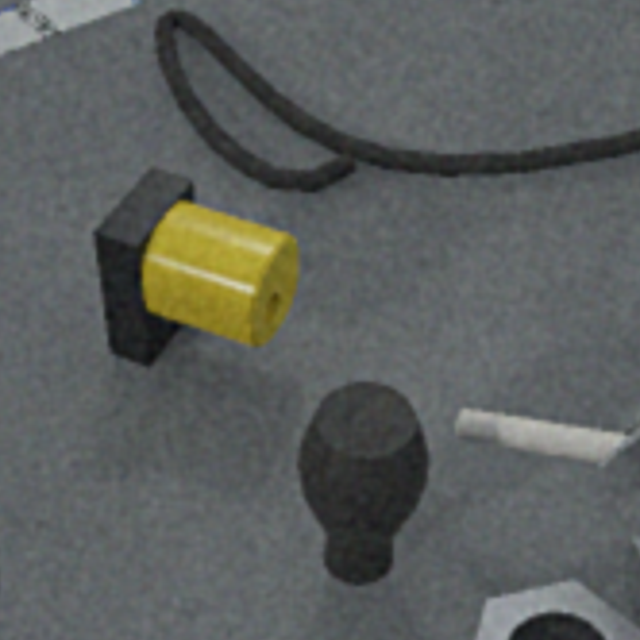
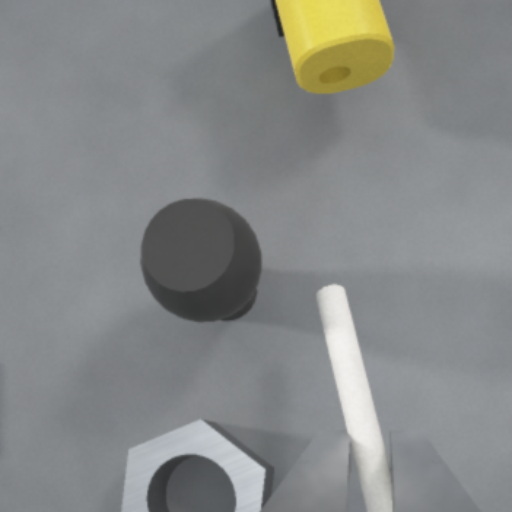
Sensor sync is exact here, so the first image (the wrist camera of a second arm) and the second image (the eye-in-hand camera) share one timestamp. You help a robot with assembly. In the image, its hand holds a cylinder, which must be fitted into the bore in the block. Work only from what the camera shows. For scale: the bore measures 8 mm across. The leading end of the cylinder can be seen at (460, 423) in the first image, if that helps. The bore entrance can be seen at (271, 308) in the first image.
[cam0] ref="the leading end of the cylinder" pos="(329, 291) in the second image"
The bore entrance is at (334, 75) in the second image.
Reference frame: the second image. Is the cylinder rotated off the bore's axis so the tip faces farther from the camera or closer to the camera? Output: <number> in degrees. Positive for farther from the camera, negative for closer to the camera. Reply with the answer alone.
15

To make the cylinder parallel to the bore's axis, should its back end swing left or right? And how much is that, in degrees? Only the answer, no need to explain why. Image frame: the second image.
0°
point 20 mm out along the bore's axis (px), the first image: (352, 335)
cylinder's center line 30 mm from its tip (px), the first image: (596, 446)
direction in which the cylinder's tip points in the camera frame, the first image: [-0.87, -0.12, 0.48]
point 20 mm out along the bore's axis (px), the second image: (355, 148)
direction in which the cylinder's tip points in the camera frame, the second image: [-0.23, -0.87, 0.44]
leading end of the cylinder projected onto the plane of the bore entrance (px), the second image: (278, 89)
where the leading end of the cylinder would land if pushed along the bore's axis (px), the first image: (243, 348)

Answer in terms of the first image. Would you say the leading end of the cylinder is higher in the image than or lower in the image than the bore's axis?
lower

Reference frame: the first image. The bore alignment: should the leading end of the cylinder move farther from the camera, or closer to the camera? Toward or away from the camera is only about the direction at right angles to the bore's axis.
farther
